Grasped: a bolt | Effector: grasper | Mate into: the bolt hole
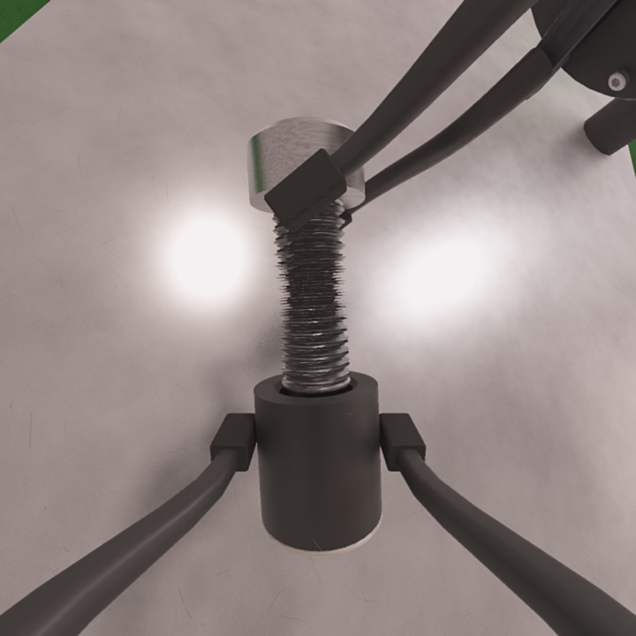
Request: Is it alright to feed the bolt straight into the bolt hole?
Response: Yes. It's lined up and straight, so guide it straight in.
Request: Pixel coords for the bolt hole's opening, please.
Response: [315, 384]
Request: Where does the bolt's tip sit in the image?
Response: [316, 383]
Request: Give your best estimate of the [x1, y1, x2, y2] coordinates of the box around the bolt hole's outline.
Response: [279, 374, 352, 395]
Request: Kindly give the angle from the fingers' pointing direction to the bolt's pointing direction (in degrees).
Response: 56 degrees
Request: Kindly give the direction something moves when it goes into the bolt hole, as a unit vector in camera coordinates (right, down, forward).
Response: [0.05, 1.00, 0.08]
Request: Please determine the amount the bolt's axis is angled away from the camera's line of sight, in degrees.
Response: 74 degrees
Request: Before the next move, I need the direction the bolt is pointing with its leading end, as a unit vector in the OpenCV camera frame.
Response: [0.05, 1.00, 0.08]
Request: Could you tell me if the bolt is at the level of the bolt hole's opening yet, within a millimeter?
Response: yes
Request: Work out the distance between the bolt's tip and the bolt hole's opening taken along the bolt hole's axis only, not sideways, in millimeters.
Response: 0 mm
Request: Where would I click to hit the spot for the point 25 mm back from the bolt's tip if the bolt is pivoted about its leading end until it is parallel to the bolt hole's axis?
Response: [312, 295]
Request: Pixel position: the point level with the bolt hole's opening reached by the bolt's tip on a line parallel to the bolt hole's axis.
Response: [316, 384]
